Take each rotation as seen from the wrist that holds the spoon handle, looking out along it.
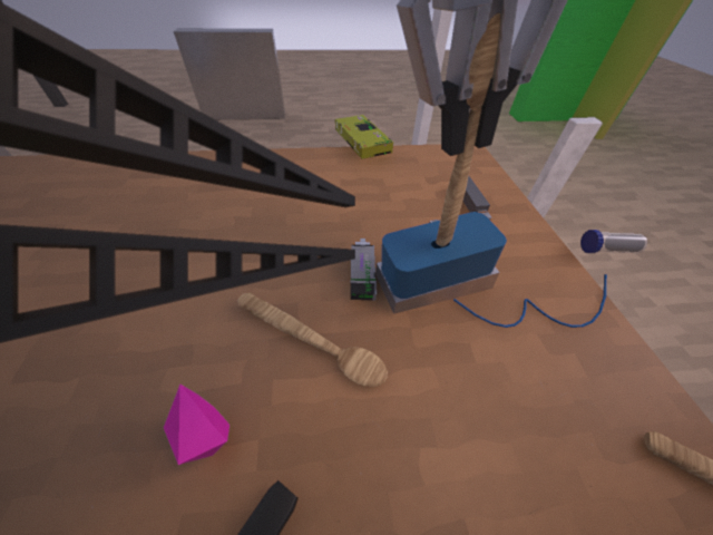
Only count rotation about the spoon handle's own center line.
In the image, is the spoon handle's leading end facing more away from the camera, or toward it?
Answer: away

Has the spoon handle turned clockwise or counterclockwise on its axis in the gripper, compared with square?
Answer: counterclockwise
